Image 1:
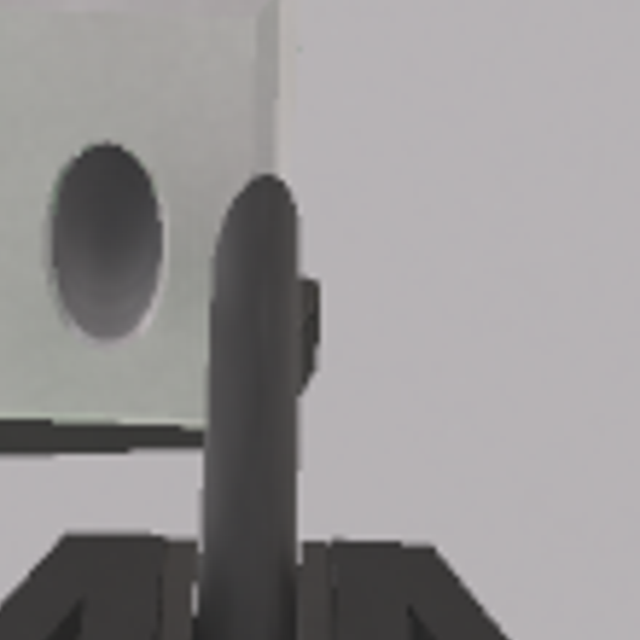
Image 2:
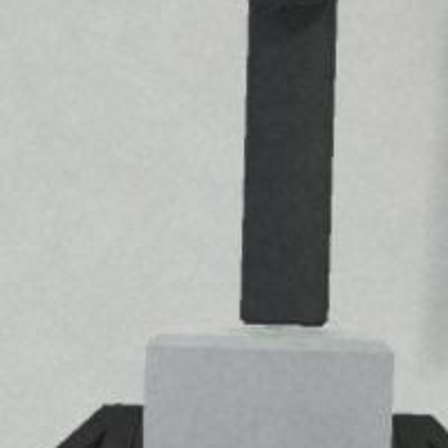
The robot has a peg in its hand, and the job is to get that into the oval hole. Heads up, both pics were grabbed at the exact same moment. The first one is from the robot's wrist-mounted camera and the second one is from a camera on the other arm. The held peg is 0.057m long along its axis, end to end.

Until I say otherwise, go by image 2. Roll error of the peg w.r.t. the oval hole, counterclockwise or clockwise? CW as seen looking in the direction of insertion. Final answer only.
clockwise
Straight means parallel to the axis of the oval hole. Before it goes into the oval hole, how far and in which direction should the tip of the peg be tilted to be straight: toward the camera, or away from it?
1.9° away from the camera
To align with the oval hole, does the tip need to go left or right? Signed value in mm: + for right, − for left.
0.1
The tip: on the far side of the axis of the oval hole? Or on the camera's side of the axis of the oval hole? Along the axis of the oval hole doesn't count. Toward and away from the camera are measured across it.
far side
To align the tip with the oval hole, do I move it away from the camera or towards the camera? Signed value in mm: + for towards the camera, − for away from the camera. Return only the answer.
7.2
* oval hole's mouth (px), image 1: [106, 247]
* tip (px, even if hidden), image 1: [256, 255]
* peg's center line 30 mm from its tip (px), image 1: [246, 591]
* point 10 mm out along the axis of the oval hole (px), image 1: [90, 348]
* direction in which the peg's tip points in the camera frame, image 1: [0.05, -0.49, 0.87]
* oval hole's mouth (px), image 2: [284, 332]
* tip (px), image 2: [283, 325]
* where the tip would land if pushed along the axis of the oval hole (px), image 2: [283, 327]
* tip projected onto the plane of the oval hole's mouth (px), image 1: [256, 253]
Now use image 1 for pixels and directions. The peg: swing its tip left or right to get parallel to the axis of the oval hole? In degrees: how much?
right, 1.9 degrees
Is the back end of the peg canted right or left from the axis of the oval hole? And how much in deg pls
right, 1.9 degrees
